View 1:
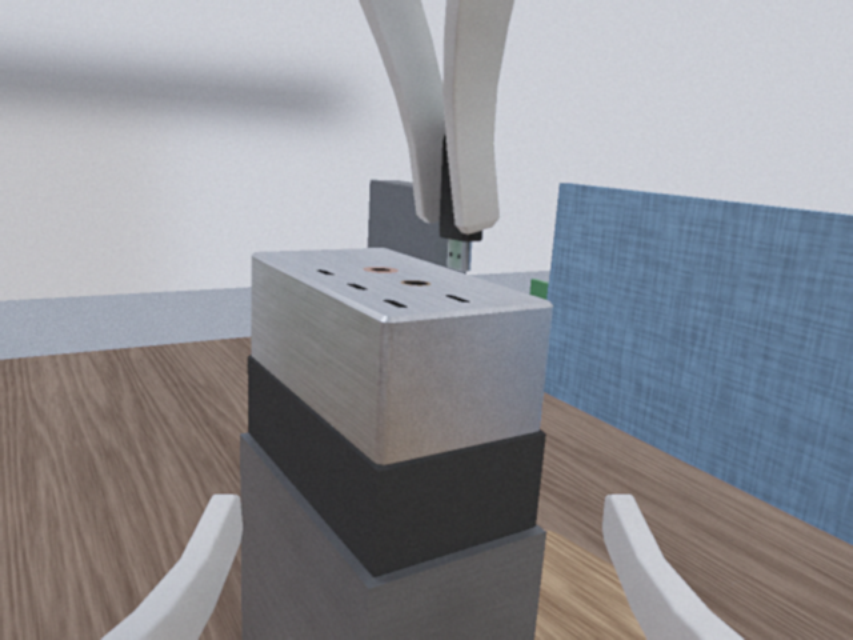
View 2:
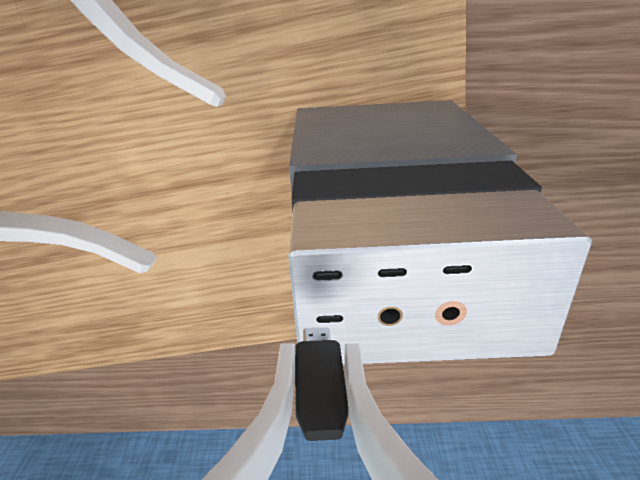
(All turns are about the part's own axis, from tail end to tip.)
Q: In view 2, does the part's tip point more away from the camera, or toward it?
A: away
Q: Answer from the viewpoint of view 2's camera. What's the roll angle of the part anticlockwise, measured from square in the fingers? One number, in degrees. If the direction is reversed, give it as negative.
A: -0.1
